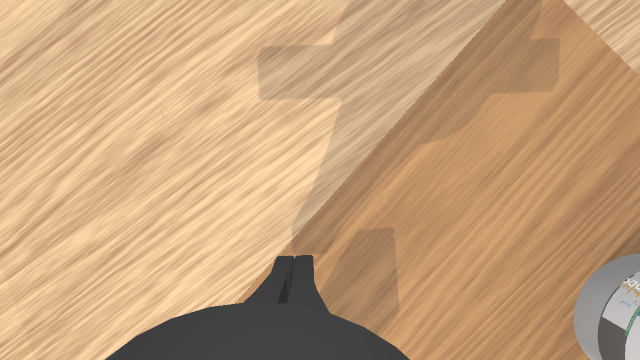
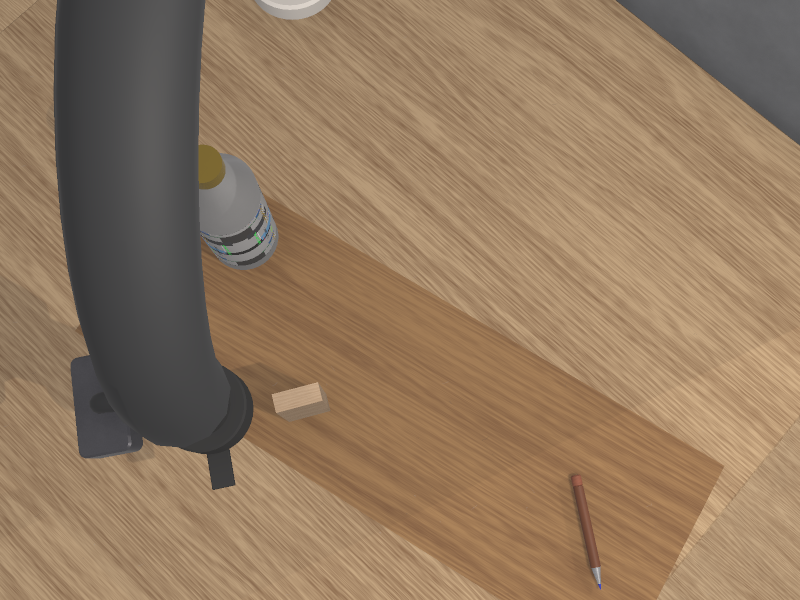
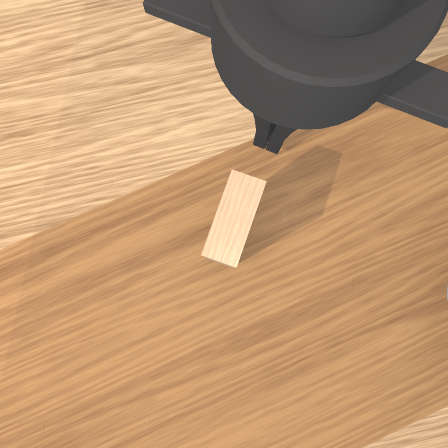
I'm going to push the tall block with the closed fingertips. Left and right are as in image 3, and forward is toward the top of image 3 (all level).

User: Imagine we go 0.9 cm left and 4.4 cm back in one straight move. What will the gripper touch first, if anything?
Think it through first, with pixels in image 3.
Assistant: Path of the gripper's tip: (269, 139) to (254, 210)
Height above the table: 1.5 cm to 1.5 cm
After 3.1 cm, a finger hits the tall block at (260, 180).
Answer: The tall block
